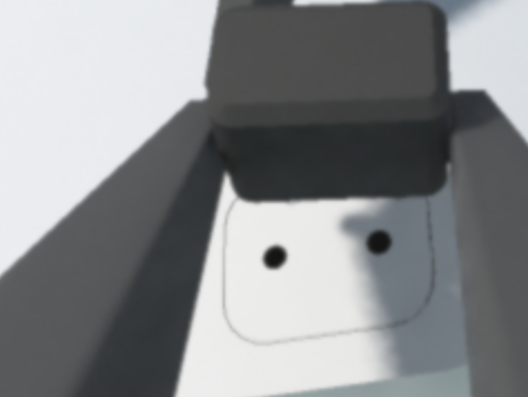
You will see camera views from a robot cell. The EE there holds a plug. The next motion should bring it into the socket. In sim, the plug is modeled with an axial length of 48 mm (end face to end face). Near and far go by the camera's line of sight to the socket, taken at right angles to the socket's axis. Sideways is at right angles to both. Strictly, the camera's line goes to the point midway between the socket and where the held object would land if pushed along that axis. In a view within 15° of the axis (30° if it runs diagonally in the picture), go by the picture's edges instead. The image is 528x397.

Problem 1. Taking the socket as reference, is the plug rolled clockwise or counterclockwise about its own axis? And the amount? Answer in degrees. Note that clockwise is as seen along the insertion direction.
Clockwise, 3°
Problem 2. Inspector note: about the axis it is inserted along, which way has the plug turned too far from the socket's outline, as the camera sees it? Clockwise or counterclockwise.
clockwise
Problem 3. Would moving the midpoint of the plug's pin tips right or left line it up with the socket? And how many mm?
Left, 7.7 mm
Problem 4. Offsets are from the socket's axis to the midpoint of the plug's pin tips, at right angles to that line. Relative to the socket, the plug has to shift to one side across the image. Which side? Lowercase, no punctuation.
left
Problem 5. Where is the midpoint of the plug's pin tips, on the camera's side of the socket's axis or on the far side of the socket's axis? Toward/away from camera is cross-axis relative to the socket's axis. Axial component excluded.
Far side
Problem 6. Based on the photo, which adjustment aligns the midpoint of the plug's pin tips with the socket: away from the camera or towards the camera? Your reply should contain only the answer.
Towards
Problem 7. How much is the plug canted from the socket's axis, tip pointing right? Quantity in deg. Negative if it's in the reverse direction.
-7
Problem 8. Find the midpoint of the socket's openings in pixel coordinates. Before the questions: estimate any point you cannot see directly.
[326, 249]
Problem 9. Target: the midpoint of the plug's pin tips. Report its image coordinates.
[347, 193]
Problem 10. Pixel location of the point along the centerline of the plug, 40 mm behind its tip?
[332, 81]
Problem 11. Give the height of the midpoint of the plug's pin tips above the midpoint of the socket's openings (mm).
12.0 mm
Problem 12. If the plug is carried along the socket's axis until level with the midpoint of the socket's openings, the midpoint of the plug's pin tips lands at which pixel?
[360, 219]
